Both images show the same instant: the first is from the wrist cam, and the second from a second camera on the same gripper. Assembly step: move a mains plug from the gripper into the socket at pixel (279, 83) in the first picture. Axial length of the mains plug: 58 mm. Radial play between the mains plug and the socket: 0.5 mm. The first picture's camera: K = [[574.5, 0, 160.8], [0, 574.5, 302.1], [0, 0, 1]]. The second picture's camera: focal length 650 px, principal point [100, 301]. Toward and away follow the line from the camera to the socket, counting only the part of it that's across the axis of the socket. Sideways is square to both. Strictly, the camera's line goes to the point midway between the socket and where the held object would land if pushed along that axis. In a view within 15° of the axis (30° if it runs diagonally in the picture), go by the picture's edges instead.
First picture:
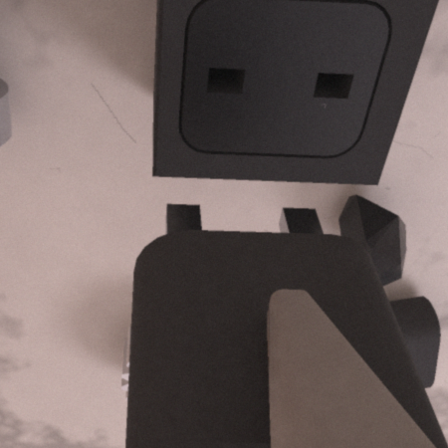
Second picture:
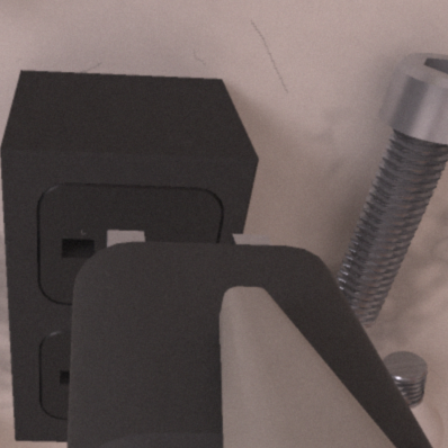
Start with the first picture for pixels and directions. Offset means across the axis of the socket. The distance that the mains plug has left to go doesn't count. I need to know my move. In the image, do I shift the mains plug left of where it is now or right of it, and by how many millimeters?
Right of it, 14.6 mm

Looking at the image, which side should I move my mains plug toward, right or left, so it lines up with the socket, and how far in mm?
Right, 14.6 mm

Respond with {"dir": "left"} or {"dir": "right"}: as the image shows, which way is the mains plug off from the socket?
{"dir": "left"}

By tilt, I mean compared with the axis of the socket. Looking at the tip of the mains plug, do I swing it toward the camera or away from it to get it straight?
Away

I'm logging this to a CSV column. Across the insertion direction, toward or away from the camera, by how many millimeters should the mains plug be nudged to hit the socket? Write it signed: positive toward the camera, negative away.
12.1
